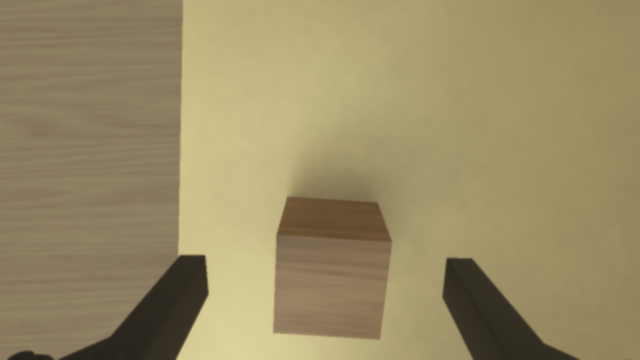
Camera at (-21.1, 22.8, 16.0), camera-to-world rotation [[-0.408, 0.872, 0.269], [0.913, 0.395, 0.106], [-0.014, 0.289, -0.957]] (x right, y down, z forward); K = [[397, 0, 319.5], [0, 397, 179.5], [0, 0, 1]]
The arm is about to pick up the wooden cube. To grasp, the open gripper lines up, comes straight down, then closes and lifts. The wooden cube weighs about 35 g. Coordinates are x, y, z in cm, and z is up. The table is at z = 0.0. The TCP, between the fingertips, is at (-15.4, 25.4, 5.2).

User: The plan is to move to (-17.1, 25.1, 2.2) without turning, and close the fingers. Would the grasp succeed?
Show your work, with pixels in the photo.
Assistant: Open fingertips: (239, 190) and (436, 192)
Their height above the table: 2.2 cm
Way in: clear.
Between the pads: nothing. They close 0.3 cm to the side of it.
Answer: No

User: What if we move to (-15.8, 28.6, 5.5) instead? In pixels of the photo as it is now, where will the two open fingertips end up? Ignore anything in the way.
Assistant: (310, 307) and (548, 311)
